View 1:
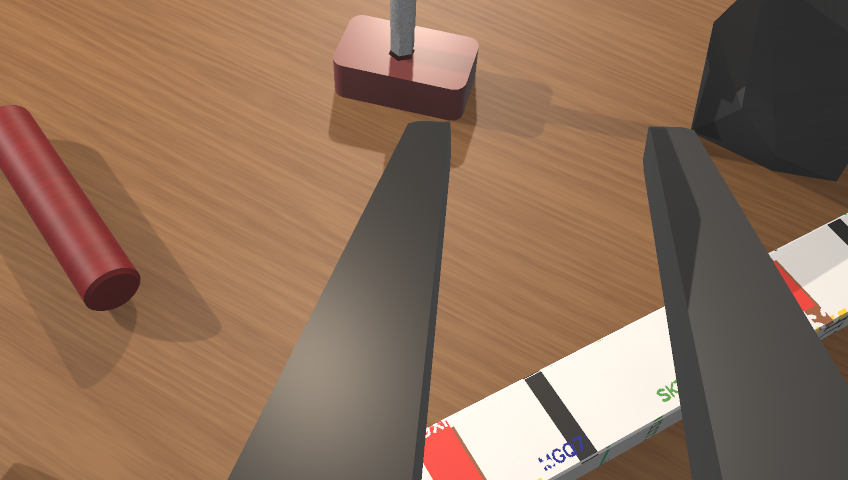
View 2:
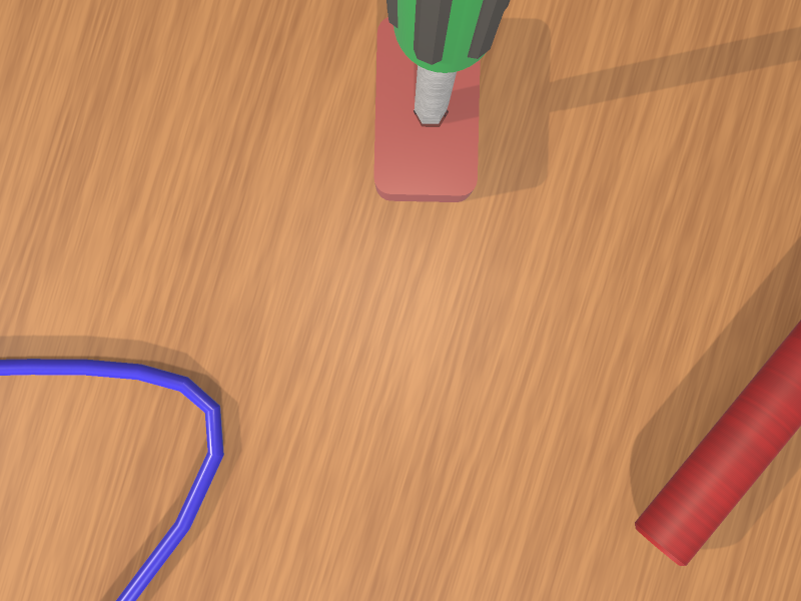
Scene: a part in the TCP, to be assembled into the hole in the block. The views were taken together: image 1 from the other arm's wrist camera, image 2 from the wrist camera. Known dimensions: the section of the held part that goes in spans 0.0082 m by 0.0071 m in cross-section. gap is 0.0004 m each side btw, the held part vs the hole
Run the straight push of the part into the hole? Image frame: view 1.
Yes. It's lined up and straight, so push it straight in.
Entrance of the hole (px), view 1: x=401, y=52
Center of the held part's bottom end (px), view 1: x=402, y=49
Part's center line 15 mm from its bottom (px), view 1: x=402, y=13
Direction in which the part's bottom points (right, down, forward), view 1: [-0.04, 0.59, 0.81]
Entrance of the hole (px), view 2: x=430, y=111
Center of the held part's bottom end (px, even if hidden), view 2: x=430, y=110
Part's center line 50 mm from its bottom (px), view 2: x=440, y=48
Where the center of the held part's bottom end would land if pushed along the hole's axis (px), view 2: x=430, y=111
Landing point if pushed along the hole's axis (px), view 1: x=402, y=51

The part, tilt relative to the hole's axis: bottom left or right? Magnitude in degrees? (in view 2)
0.0°
